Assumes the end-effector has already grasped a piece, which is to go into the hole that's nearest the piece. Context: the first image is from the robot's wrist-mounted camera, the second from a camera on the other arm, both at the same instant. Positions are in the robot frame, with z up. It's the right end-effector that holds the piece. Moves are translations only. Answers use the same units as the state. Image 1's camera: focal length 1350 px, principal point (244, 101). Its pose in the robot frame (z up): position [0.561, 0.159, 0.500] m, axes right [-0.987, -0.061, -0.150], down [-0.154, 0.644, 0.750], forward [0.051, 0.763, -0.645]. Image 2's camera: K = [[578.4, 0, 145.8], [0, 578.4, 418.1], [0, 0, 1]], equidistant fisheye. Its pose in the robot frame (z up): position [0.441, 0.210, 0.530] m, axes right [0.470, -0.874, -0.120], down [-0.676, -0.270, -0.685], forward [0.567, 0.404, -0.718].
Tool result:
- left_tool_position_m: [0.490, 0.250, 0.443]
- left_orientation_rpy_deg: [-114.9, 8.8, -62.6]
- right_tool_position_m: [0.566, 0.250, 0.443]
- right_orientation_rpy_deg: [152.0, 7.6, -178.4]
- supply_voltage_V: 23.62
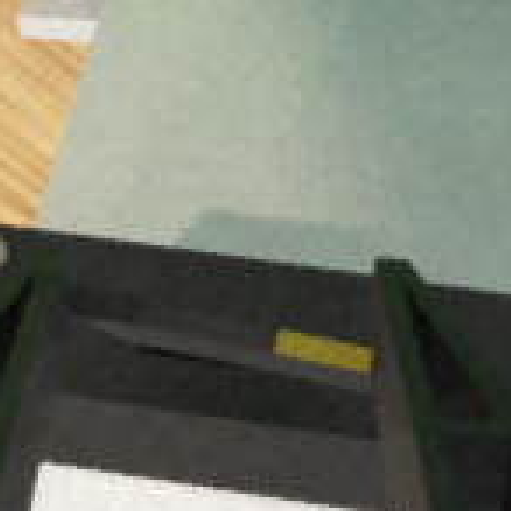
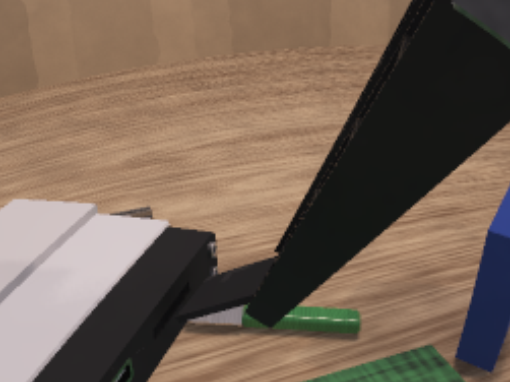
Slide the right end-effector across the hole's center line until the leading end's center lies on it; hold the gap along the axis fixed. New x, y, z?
[0.565, 0.250, 0.439]
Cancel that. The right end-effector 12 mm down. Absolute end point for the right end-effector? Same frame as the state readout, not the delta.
[0.566, 0.250, 0.431]
